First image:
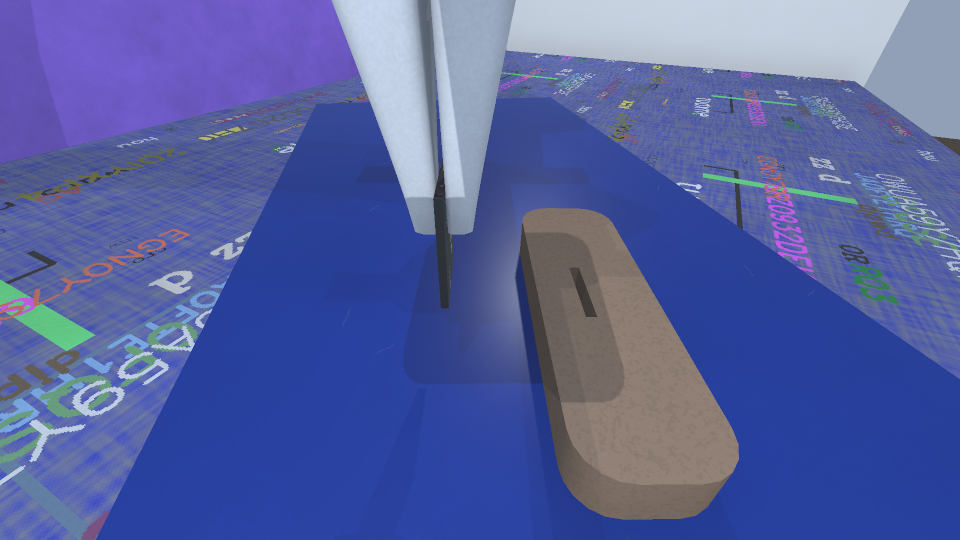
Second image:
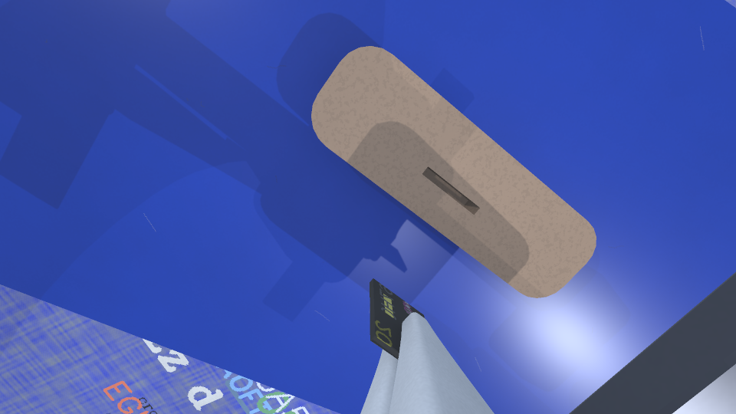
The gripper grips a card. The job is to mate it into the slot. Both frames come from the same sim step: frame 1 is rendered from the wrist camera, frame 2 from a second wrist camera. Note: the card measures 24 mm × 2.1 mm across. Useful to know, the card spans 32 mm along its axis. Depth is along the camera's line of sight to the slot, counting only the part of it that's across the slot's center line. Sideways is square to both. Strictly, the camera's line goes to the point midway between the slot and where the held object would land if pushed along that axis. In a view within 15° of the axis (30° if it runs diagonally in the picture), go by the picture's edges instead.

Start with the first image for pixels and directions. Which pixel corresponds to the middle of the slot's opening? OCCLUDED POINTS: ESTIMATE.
(582, 290)
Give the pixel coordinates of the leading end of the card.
(447, 282)
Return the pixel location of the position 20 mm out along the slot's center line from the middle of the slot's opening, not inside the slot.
(593, 236)
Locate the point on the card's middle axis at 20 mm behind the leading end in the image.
(444, 221)
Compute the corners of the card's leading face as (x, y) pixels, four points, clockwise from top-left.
(447, 260), (453, 260), (448, 309), (440, 309)
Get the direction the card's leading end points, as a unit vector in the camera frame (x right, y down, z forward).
[0.00, 0.83, 0.56]
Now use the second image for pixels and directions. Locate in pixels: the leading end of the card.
(397, 298)
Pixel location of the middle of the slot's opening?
(451, 191)
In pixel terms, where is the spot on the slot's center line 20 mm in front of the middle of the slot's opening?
(470, 204)
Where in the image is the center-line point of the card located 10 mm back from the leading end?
(399, 314)
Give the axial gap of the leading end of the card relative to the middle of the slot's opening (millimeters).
8.4
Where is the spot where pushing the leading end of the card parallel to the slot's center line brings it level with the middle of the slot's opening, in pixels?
(394, 287)
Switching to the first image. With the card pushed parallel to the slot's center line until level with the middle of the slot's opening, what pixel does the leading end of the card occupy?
(448, 304)
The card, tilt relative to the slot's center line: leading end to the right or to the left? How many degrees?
1° right
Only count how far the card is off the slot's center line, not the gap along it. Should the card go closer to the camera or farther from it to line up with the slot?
Farther
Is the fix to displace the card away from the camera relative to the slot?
Yes
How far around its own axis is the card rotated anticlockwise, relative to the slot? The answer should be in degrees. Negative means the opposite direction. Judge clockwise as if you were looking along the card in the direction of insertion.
-1
